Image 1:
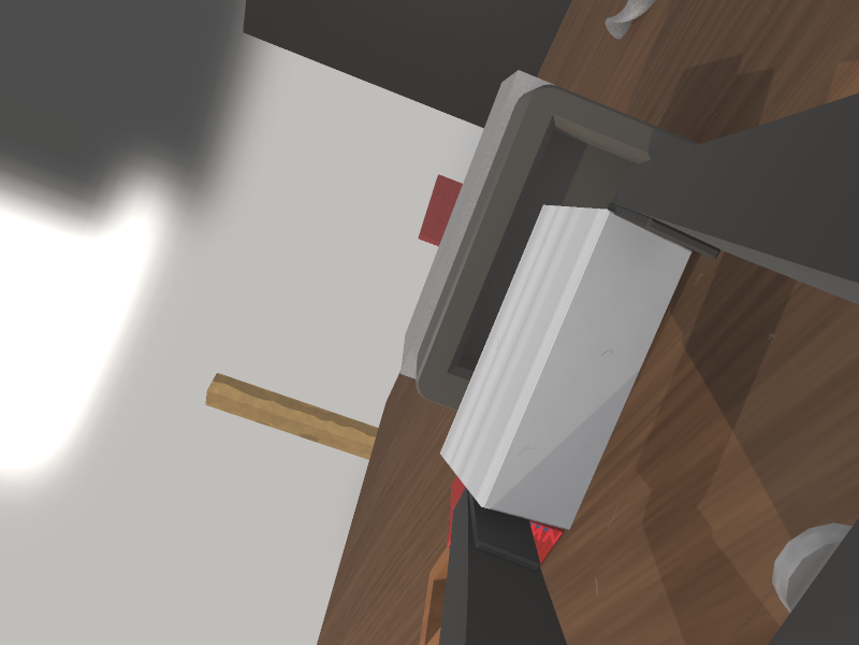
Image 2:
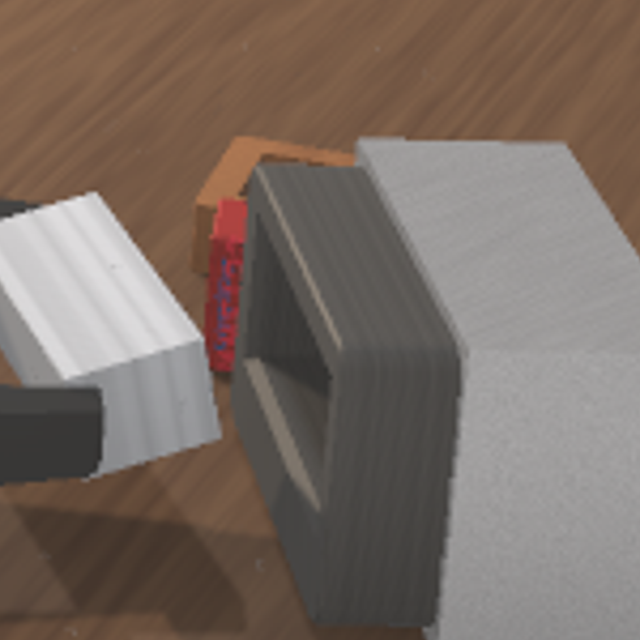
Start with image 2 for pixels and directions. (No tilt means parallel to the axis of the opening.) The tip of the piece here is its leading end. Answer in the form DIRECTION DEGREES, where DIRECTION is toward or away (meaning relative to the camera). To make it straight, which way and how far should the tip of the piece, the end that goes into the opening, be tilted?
toward 2

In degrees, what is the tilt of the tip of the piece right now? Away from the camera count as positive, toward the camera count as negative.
+2°

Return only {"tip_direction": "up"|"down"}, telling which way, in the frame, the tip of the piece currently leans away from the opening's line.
{"tip_direction": "up"}

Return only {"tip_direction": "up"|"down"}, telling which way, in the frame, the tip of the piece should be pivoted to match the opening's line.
{"tip_direction": "down"}

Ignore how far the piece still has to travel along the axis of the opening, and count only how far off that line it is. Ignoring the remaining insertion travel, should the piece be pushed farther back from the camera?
No.

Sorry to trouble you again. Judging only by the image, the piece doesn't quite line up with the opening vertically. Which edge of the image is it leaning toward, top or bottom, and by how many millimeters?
Top, 9 mm

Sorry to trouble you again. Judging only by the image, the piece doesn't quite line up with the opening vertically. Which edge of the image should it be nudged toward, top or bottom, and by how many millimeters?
Bottom, 9 mm
